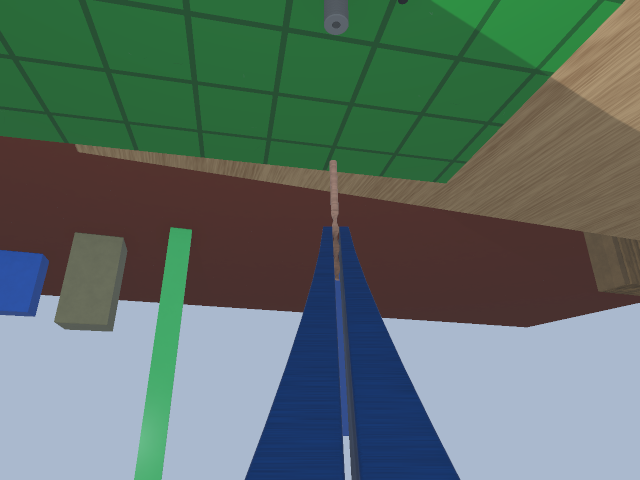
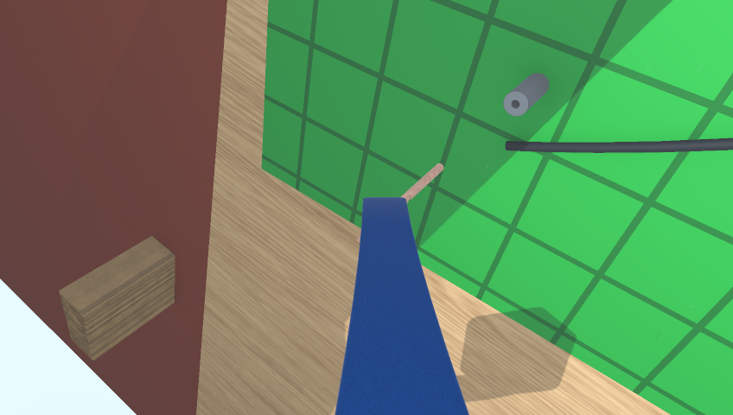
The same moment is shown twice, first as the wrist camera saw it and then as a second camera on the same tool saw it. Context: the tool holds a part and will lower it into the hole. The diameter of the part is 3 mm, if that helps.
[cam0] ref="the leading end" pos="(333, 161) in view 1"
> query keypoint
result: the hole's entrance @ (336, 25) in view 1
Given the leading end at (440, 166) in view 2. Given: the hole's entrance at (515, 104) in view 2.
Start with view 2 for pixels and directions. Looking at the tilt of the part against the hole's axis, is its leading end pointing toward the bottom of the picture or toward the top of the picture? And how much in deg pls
up, 1°

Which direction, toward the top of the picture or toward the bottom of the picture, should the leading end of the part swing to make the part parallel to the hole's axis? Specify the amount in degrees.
down, 1°

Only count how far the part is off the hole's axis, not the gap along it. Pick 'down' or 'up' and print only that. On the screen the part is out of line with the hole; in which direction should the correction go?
down

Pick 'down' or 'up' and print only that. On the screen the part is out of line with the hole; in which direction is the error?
up

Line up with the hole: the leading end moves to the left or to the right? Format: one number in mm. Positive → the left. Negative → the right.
0.1

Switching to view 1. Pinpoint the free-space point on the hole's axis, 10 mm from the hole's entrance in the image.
(336, 40)

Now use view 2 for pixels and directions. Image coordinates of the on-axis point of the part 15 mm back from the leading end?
(420, 185)

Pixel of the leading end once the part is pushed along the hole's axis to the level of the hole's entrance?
(516, 99)

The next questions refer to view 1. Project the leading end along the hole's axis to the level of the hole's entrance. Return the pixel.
(331, 25)

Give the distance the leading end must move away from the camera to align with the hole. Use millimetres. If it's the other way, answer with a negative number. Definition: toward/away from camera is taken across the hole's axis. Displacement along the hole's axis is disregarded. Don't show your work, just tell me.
0.2
